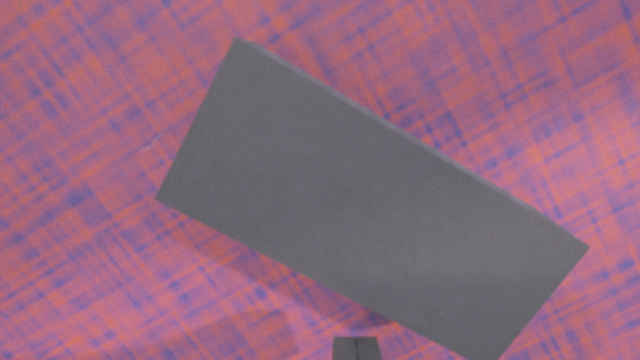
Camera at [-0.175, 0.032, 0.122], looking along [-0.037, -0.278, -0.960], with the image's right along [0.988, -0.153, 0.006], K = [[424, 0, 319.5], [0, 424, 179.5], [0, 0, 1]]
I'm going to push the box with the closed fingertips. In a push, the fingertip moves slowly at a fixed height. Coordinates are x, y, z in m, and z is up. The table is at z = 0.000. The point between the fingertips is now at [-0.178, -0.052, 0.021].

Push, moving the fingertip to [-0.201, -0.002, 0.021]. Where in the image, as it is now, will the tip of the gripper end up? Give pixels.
[238, 208]

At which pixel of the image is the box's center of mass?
[369, 203]

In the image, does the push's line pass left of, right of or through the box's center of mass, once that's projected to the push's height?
Left of it

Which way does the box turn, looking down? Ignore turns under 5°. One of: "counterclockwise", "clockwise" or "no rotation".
clockwise
